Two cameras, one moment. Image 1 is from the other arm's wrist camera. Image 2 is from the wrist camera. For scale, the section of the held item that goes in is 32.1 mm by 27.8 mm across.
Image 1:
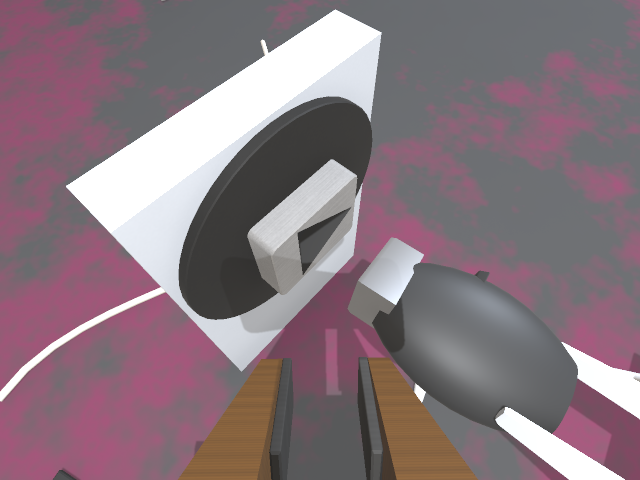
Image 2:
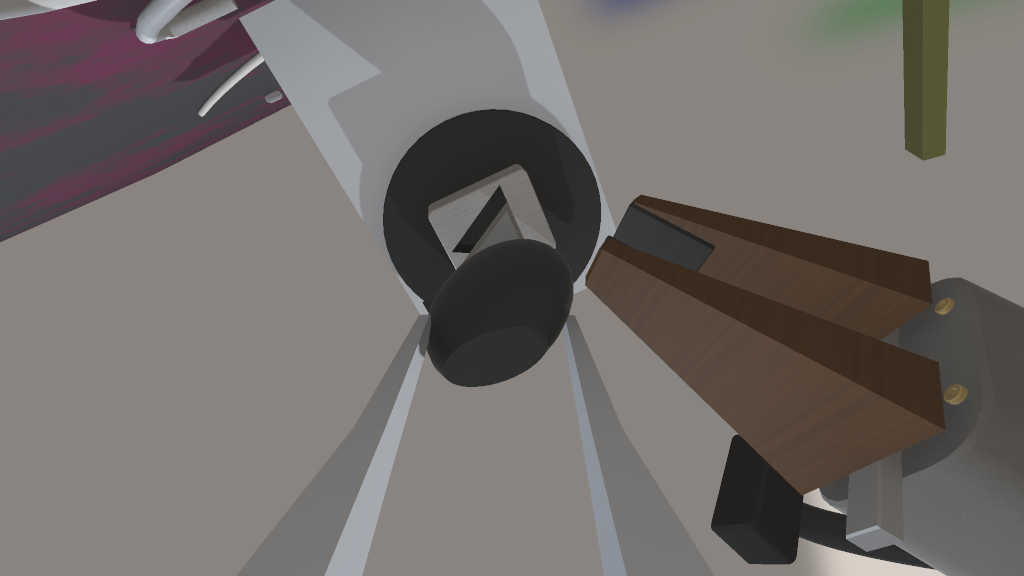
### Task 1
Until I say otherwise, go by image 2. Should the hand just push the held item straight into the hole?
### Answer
No. Swing the held item's back end 8° right and 4° away from the camera, pivoting on its tip. Then push it straight in.
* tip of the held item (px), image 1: (365, 275)
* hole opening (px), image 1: (318, 238)
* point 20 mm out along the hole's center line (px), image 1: (361, 272)
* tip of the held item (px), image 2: (502, 251)
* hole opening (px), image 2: (494, 232)
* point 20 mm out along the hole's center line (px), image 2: (501, 249)
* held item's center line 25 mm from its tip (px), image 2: (500, 279)
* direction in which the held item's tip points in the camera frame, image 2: [0.00, -0.41, 0.91]
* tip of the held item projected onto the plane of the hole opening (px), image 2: (494, 232)
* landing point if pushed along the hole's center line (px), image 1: (318, 238)
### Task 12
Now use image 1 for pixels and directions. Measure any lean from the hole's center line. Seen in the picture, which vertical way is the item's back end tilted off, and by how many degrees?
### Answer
Up, 6°
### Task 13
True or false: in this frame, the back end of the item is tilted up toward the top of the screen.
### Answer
True
